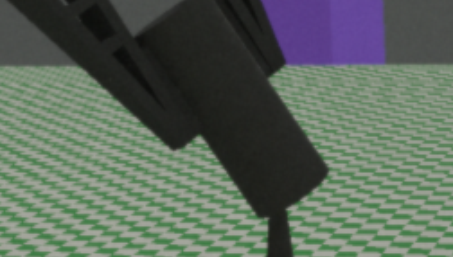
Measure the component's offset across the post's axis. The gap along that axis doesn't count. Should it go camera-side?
No.
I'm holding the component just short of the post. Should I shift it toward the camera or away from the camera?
I should shift it away from the camera.
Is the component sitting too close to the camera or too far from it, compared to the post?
Too close
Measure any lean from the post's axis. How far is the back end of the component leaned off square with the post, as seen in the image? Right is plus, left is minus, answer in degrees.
-31°
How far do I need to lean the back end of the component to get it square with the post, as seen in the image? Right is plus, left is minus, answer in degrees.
31°
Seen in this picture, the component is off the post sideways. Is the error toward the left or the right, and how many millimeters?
Toward the right, 3 mm
